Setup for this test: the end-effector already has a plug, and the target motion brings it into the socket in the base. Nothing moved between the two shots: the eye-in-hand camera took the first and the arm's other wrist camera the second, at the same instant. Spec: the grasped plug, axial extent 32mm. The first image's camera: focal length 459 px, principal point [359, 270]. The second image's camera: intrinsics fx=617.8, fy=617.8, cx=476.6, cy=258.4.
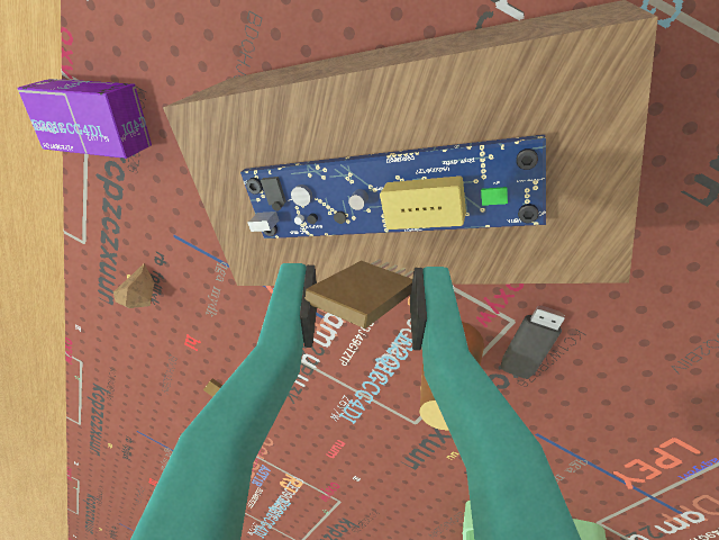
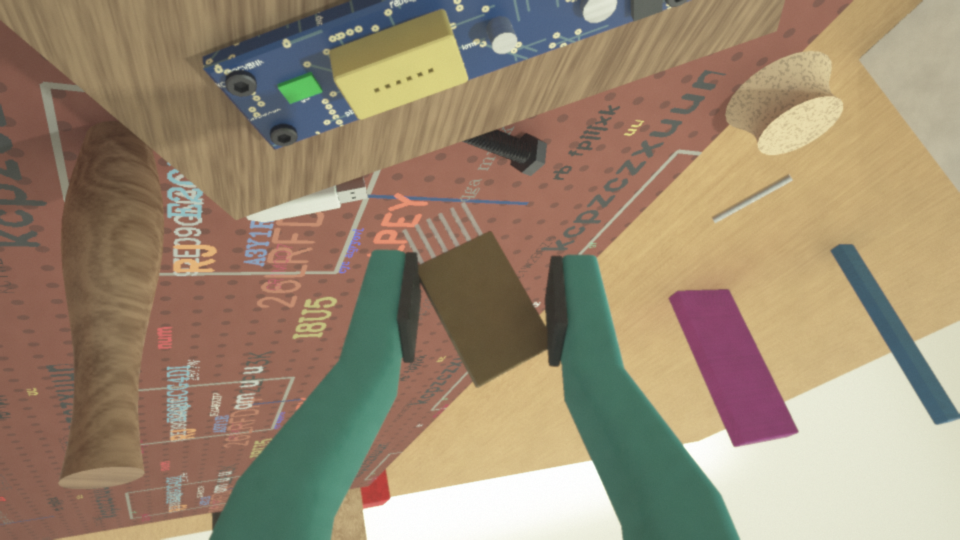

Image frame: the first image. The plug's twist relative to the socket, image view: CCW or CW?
CW

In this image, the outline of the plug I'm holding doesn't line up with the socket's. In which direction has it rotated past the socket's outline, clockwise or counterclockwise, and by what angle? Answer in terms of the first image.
Clockwise, 15°.

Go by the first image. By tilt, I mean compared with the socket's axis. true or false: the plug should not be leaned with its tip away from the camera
true

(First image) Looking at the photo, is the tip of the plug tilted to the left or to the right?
To the right.

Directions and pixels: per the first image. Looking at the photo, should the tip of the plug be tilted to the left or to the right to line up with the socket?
To the left.

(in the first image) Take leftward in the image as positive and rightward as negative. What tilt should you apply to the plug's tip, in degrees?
18°

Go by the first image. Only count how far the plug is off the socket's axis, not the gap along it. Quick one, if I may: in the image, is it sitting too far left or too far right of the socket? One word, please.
right

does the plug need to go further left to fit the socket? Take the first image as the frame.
yes
